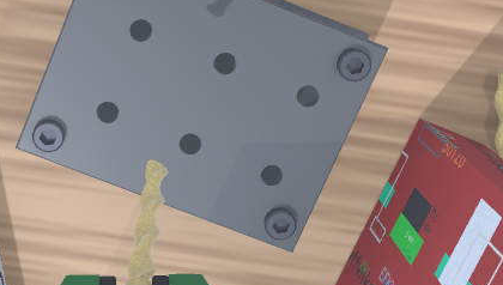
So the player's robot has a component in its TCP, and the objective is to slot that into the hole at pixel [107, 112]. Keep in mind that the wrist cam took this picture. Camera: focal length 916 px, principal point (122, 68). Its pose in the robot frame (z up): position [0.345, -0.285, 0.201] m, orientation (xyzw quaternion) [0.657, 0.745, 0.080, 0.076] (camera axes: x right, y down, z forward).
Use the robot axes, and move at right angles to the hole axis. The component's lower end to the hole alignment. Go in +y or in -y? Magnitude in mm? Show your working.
Move right ≈ -9.1 mm, along [-0.13, 0.99, 0.00]
Move away from the camera ≈ 1.8 mm, along [0.99, 0.13, 0.00]
y: -9.1 × 0.99 + 1.8 × 0.13 = -8.8 mm
Answer: 8.8 mm -y

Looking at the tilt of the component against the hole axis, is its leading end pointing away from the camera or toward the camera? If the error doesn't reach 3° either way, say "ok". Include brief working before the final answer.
If it were straight, the component would be seen about 19° from end-on
It's seen about 28° from end-on
Its rear end leans 28 - 19 = 9° away from the camera, so its leading end points toward the camera
Answer: toward

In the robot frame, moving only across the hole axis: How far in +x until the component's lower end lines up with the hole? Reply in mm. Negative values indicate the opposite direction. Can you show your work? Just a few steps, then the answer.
Move right ≈ -9.1 mm, along [-0.13, 0.99, 0.00]
Move away from the camera ≈ 1.8 mm, along [0.99, 0.13, 0.00]
x: -9.1 × -0.13 + 1.8 × 0.99 = 3.0 mm
Answer: 3.0

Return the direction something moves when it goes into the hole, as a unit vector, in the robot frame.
[0.00, 0.00, -1.00]

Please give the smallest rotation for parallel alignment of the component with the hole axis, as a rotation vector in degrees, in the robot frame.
[-4, -10, 0]

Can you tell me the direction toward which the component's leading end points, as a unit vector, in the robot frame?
[-0.17, 0.08, -0.98]

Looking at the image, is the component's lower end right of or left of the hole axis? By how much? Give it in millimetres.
9.1 mm right

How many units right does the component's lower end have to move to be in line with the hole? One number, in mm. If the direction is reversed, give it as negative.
-9.1

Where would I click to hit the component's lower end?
(157, 166)

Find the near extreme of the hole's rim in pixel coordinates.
(107, 101)

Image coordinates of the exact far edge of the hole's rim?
(107, 123)

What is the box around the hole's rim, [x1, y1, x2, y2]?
[96, 101, 118, 123]

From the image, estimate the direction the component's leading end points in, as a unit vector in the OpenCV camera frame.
[0.11, -0.37, 0.92]
